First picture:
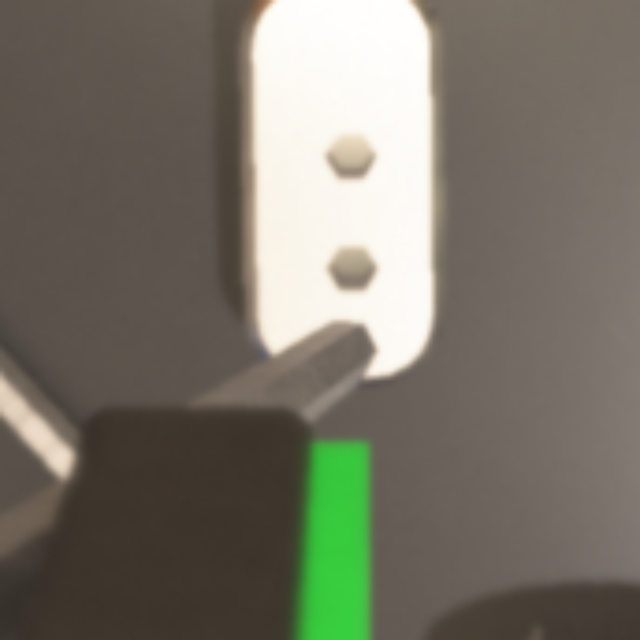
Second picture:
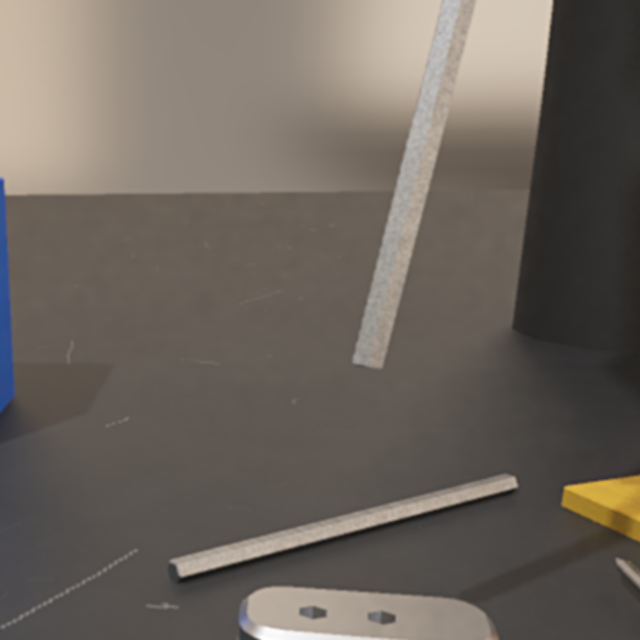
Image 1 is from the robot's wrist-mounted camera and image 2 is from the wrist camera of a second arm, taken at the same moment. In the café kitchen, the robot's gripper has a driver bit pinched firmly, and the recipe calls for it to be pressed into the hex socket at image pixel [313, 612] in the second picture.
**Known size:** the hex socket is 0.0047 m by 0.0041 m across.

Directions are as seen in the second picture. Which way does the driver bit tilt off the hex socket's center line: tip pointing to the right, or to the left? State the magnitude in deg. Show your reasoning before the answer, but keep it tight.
Tip at (366, 367)
30 mm back along its center line: (426, 130)
If it were straight, that would be at (387, 124)
The difference has a component of 41.4 px to the right
At about 8.49 px/mm, that's 41.4 / 8.49 = 4.9 mm
Its tail end leans asin(4.9 / 30) = 9° that way, so its tip points to the left
Answer: 9° left
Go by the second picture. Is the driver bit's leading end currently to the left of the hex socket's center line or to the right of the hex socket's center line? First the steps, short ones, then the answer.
Tip at (366, 367), hex socket at (313, 612)
Gap along the axis ≈ 37.0 mm
Pushed straight in, it lands at (345, 615)
Its miss has a component of 32.1 px to the right
Scale that way ≈ 7.03 px/mm
Offset = 32.1 / 7.03 = 4.6 mm
Answer: Right
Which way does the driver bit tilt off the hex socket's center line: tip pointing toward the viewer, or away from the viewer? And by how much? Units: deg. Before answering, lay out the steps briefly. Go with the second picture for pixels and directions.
If it were straight, the driver bit would be seen about 77° from end-on
It's seen about 88° from end-on
Its tail end leans 88 - 77 = 11° away from the viewer, so its tip points toward the viewer
Answer: 11° toward
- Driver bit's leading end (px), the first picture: (348, 349)
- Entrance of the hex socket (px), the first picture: (352, 268)
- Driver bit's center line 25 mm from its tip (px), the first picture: (258, 411)
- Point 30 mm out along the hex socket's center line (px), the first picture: (347, 382)
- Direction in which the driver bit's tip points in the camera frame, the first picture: [0.18, 0.09, 0.98]
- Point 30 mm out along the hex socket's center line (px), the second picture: (327, 416)
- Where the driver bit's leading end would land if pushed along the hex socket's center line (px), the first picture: (354, 216)
